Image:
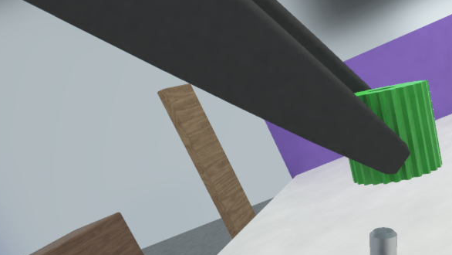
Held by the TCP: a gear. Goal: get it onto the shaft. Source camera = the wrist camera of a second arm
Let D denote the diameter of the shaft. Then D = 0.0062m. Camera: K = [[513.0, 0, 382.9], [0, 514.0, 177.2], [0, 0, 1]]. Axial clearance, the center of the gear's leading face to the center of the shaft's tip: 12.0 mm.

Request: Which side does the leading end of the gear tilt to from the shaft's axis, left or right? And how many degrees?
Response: Right, 11 degrees
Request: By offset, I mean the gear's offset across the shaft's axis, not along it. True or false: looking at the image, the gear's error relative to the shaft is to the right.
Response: True
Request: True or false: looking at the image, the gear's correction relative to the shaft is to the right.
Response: False
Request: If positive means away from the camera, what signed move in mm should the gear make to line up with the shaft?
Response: -7 mm
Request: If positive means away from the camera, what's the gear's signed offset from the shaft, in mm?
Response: +7 mm
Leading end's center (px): [397, 172]
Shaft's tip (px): [383, 230]
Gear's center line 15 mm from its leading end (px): [385, 108]
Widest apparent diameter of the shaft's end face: 20 px
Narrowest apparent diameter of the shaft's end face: 6 px
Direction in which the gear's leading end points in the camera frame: [0.19, 0.96, 0.21]
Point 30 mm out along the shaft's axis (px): [383, 95]
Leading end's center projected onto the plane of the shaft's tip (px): [397, 221]
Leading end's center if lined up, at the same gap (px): [383, 178]
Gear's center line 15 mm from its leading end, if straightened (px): [398, 106]
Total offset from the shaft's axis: 7 mm
